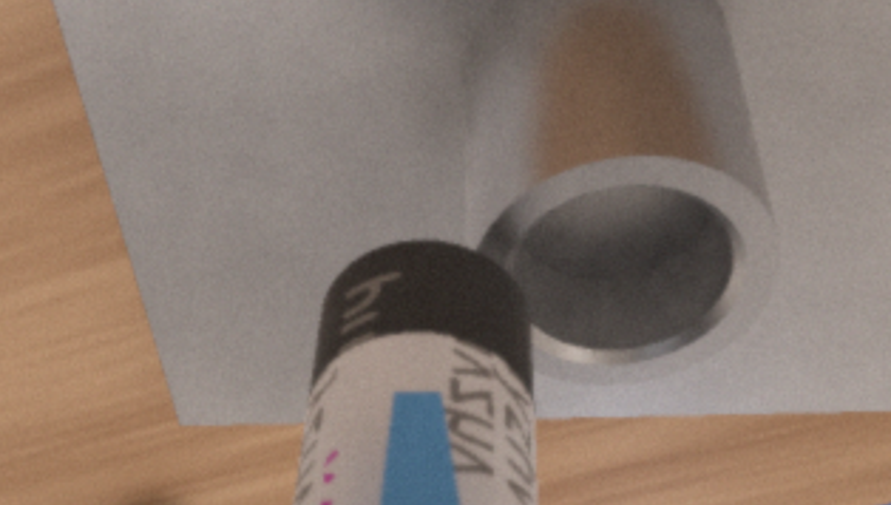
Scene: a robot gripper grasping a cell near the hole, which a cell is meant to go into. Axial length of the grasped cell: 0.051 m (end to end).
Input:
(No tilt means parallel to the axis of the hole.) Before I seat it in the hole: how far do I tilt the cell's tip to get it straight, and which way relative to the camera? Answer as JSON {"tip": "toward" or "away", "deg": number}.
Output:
{"tip": "toward", "deg": 7}
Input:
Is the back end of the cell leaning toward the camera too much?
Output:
Yes
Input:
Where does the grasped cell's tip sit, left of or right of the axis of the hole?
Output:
Left
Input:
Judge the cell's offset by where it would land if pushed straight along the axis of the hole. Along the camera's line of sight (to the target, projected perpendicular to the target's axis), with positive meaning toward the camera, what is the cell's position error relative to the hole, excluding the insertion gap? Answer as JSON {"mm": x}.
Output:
{"mm": -1.6}
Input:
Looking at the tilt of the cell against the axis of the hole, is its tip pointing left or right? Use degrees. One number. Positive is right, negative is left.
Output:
1
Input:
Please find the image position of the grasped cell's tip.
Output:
[425, 326]
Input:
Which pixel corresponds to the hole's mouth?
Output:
[622, 282]
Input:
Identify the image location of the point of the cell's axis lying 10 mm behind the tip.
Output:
[422, 379]
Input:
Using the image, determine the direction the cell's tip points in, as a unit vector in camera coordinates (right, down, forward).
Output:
[0.03, -0.74, 0.67]
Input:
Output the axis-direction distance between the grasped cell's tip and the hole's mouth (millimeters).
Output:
3.3
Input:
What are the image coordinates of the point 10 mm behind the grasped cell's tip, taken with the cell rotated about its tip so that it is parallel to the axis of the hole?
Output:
[425, 387]
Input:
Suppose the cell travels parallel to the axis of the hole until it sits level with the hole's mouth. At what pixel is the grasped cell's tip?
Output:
[425, 307]
